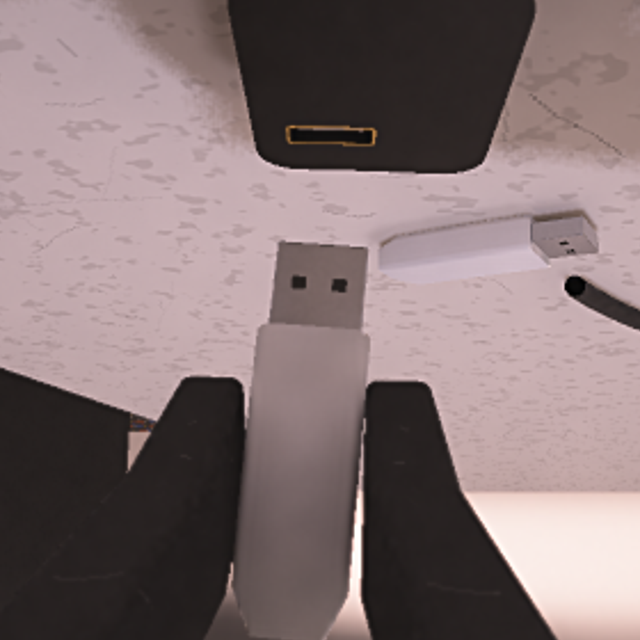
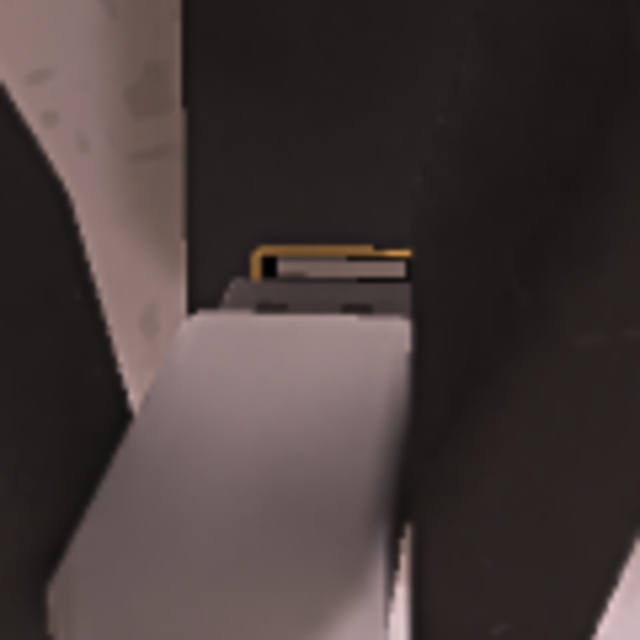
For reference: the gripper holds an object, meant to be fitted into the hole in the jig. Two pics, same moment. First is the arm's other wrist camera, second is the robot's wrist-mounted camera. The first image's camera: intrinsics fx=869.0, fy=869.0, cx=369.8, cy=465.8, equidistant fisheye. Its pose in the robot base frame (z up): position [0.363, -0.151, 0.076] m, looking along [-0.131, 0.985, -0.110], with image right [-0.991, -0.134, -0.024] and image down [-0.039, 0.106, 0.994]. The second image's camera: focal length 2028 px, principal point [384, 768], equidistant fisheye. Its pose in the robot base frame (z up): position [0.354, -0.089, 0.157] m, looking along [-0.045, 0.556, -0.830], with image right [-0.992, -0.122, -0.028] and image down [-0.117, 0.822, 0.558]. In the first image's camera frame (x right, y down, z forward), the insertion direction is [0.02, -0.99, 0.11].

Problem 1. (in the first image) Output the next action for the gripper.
Swing the object's tail end 3 deg to the right, pivoting on its tip. Move the object 0.6 cm away from the viewer. Then guide it straight in.
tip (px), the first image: [324, 249]
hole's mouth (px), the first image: [331, 135]
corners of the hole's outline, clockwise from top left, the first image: [288, 127], [373, 129], [372, 143], [290, 142]
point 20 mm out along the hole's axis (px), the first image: [325, 260]
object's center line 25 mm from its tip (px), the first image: [305, 433]
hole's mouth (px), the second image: [340, 283]
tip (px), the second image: [325, 312]
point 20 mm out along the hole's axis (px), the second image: [326, 388]
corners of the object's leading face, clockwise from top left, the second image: [231, 277], [418, 281], [418, 347], [233, 342]
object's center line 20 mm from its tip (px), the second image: [284, 433]
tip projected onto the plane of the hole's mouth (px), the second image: [340, 213]
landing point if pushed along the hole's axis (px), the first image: [329, 117]
